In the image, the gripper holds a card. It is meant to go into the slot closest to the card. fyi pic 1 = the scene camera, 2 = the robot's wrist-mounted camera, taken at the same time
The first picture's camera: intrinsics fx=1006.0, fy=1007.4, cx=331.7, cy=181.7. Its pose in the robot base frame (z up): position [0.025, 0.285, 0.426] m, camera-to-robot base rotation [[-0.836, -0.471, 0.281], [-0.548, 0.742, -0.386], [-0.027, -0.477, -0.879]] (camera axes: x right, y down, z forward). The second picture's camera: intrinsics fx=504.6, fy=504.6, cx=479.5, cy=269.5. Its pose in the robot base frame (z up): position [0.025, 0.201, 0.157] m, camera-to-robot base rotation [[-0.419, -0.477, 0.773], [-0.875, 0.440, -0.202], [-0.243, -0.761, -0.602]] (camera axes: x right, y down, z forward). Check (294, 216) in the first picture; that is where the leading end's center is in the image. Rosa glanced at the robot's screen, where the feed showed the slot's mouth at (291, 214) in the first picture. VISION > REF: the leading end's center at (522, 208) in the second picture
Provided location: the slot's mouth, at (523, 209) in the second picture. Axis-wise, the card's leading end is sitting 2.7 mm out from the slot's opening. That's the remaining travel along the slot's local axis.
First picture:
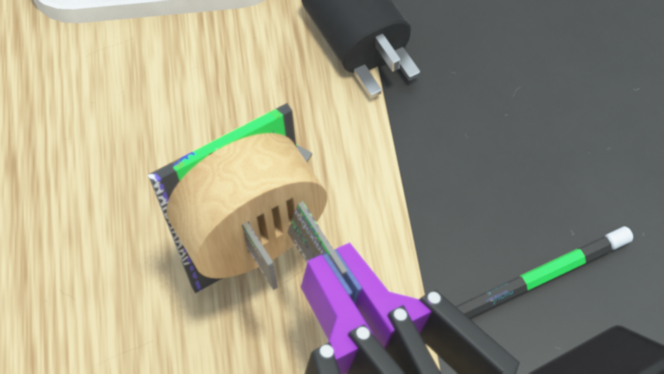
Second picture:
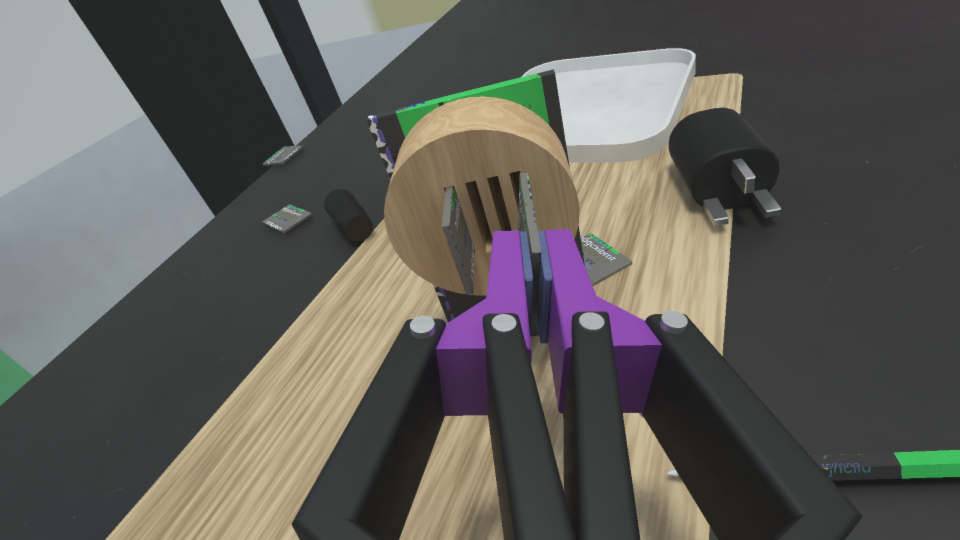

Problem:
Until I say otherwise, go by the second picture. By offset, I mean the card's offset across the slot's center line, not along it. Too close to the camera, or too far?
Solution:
Too close.
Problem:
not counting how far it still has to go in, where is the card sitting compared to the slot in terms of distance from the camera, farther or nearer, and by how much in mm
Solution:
nearer, 2.1 mm
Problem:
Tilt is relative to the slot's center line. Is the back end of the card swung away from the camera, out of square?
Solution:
Yes
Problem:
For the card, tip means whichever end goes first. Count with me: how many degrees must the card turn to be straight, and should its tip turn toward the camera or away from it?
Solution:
6 degrees, away from the camera.
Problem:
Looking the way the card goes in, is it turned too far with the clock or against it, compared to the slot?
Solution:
With it
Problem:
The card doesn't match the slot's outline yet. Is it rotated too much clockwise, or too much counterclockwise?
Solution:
It's rotated too much clockwise.
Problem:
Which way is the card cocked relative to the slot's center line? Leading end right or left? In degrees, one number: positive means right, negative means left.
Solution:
-1
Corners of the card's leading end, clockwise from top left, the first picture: (297, 203), (302, 201), (291, 229), (286, 231)
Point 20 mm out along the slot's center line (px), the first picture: (317, 254)
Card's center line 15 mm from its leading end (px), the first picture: (314, 248)
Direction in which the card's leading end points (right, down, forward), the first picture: [-0.52, -0.79, 0.33]
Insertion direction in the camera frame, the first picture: [-0.52, -0.75, 0.42]
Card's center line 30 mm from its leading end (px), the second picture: (533, 283)
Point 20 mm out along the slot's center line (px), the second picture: (528, 249)
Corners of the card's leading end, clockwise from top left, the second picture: (519, 172), (527, 172), (524, 240), (517, 240)
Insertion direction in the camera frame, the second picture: [0.00, -0.62, 0.78]
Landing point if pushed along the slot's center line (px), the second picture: (521, 203)
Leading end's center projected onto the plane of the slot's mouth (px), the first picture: (291, 211)
